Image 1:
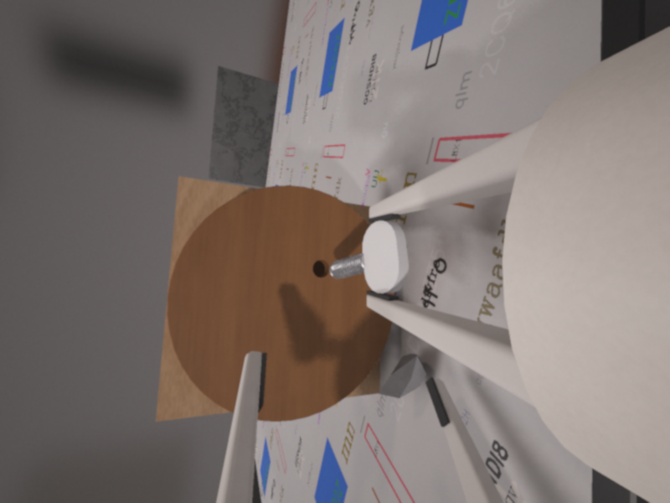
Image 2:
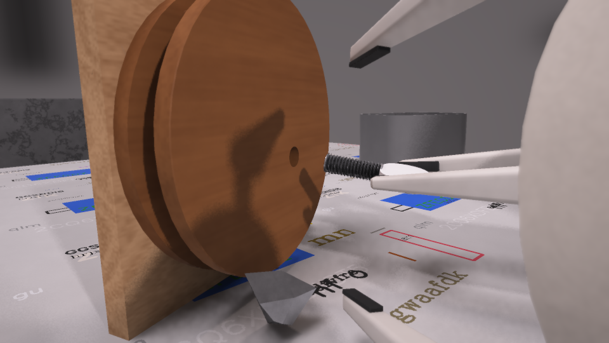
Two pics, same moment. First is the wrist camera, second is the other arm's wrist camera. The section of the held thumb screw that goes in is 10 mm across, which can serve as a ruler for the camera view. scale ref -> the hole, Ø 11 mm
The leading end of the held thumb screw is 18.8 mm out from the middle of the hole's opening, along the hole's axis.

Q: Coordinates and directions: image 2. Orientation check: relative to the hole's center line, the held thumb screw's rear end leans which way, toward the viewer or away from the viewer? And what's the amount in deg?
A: 10° away
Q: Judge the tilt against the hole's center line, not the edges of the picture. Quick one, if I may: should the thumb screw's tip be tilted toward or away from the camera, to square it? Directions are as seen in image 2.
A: Away
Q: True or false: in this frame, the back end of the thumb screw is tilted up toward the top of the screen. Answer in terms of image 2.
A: False
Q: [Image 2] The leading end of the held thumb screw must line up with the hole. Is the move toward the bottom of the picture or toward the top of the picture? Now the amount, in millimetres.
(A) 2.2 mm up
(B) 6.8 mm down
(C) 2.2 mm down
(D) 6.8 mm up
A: A
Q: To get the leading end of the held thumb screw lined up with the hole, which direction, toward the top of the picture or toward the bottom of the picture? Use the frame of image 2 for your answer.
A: up
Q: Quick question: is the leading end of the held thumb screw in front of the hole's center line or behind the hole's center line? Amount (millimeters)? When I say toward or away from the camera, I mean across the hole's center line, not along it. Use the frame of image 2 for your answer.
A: 0.7 mm in front
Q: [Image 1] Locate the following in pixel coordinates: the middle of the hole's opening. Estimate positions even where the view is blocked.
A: (321, 268)
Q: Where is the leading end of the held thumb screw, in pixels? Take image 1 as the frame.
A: (336, 270)
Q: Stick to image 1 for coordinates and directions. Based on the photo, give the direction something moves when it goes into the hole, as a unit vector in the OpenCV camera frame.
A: [-0.40, 0.07, 0.91]
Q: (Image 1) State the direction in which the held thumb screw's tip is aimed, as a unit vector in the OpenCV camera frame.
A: [-0.55, 0.20, 0.81]
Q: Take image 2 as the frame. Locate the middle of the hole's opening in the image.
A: (294, 156)
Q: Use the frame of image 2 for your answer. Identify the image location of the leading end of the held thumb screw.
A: (325, 162)
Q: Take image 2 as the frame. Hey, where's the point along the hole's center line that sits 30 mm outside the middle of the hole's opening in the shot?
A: (347, 159)
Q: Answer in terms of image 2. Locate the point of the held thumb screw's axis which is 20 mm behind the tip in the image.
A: (364, 170)
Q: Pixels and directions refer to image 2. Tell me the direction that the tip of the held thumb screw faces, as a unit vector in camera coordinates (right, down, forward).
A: [-0.94, -0.19, 0.27]
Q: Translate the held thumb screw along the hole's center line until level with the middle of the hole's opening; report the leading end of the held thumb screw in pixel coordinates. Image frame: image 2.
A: (293, 160)
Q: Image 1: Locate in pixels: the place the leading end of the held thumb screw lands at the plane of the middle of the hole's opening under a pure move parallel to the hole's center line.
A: (324, 270)
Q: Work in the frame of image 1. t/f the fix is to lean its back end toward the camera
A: true
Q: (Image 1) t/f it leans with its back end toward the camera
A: false
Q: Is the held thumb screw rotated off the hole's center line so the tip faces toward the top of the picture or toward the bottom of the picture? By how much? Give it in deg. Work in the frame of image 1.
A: 8° down
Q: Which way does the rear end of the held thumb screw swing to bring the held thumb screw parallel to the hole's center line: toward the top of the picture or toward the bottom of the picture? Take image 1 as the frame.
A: down
